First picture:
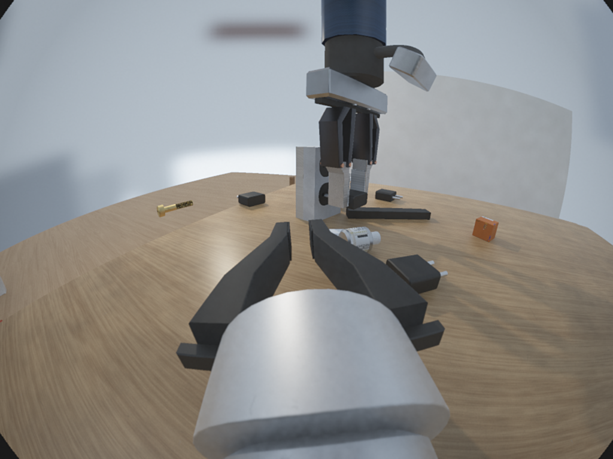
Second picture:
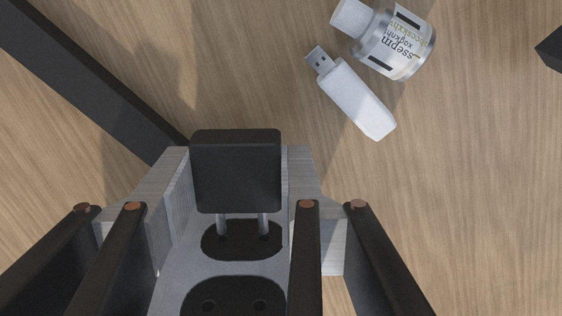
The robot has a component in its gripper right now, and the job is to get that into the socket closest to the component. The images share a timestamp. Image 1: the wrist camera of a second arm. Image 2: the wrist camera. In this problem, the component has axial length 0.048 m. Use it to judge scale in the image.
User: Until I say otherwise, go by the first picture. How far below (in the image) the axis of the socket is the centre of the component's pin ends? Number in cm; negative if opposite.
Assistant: 0.00

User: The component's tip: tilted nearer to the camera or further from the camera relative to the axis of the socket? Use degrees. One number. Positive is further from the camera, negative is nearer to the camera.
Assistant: 0.0

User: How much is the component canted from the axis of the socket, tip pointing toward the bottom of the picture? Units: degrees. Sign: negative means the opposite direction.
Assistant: 0.0

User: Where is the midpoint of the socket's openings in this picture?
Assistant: (327, 193)

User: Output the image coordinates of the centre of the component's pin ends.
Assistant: (329, 194)

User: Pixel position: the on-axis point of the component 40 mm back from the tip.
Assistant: (355, 199)

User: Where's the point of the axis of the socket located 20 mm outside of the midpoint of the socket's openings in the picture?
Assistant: (340, 196)

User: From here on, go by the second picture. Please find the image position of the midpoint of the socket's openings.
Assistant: (243, 237)

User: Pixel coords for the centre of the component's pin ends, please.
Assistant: (242, 232)

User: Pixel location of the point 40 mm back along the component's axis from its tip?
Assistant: (236, 153)

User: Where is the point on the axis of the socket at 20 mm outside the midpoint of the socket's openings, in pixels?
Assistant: (240, 201)

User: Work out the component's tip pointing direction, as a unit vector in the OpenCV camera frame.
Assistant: [0.01, 0.89, 0.45]

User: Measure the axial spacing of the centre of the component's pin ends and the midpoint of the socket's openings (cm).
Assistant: 0.32 cm

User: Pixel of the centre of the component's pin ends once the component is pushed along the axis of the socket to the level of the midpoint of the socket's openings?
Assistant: (243, 237)

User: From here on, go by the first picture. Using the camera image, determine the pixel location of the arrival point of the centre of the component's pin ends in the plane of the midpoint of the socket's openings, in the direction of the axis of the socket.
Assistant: (327, 193)

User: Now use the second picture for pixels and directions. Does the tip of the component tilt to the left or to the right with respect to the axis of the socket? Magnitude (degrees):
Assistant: 0.0°
